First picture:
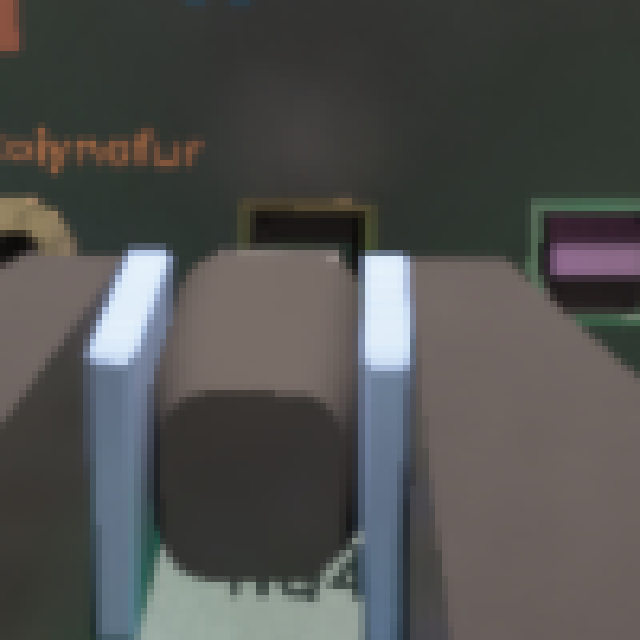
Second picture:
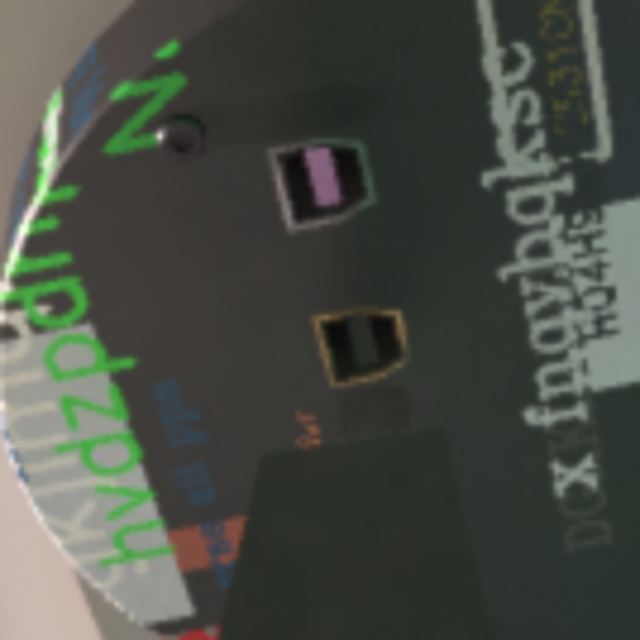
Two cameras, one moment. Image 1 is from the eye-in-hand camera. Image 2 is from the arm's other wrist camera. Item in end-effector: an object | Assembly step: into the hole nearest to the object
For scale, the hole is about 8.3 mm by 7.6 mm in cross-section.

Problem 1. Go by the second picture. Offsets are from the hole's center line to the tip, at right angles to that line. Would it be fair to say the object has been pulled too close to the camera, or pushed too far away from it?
pushed
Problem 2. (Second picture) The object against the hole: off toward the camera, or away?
away
